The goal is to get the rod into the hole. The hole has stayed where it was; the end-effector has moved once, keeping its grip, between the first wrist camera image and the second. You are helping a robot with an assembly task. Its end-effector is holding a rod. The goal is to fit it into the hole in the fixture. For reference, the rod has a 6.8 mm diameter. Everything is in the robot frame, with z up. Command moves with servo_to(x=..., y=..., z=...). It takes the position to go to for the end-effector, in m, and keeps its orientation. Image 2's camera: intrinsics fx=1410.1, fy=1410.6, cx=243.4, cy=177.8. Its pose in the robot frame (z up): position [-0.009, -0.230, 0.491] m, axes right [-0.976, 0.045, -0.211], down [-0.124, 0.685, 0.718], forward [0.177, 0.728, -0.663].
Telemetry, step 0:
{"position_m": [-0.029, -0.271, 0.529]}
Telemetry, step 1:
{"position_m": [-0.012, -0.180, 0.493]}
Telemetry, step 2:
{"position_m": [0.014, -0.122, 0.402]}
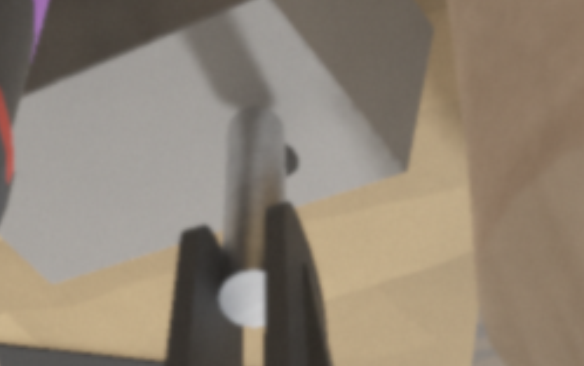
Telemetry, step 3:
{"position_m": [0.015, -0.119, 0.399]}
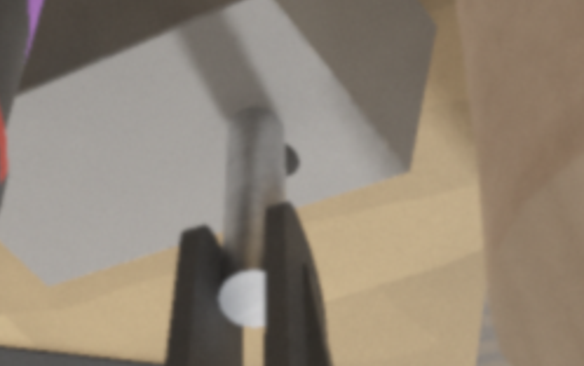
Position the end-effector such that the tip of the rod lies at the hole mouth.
servo_to(x=0.014, y=-0.114, z=0.398)
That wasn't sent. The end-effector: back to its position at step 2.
servo_to(x=0.014, y=-0.122, z=0.402)
